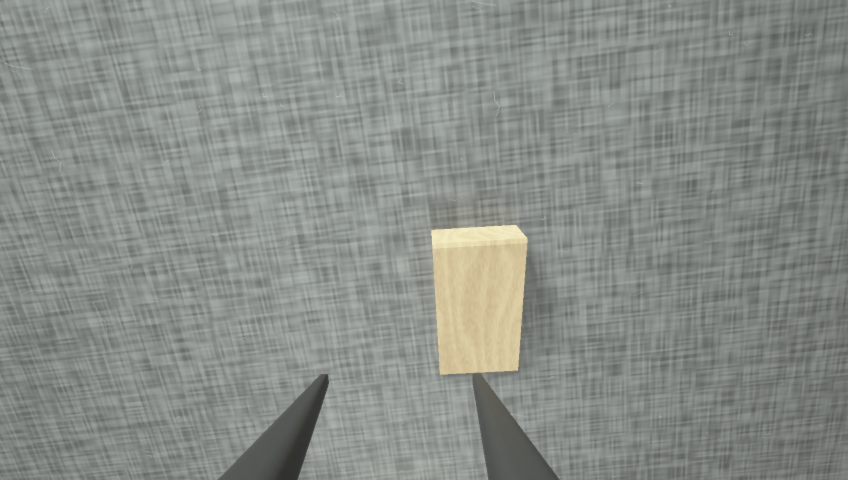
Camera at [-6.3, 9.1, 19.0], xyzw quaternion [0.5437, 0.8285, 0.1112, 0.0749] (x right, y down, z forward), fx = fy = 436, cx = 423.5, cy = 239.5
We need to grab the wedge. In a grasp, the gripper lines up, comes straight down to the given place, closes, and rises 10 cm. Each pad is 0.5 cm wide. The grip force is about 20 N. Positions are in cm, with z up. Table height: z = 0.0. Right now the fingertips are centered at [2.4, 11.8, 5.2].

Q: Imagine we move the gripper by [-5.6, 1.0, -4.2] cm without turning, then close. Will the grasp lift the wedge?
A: No.

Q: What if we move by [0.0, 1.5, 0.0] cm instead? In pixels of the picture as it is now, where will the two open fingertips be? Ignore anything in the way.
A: [367, 394] and [510, 393]

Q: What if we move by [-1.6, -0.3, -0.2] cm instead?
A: [338, 337] and [484, 335]

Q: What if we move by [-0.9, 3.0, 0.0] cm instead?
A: [416, 387] and [559, 386]

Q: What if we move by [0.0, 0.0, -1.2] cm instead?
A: [335, 361] and [469, 360]

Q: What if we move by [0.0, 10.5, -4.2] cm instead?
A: [554, 406] and [662, 405]

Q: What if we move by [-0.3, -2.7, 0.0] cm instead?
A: [258, 345] and [405, 344]
